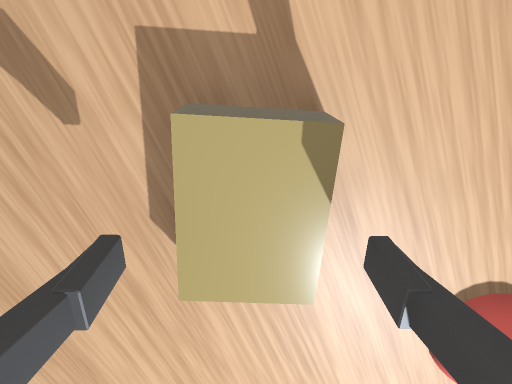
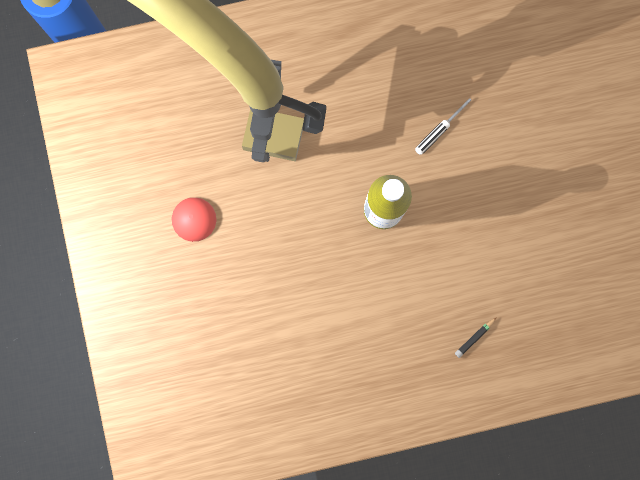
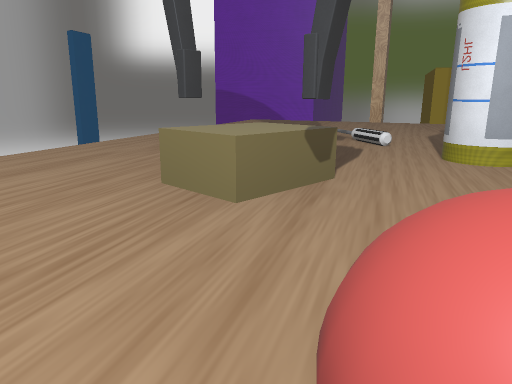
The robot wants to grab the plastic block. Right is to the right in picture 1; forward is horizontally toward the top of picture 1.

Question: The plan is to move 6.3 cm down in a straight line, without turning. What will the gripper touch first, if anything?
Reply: The table
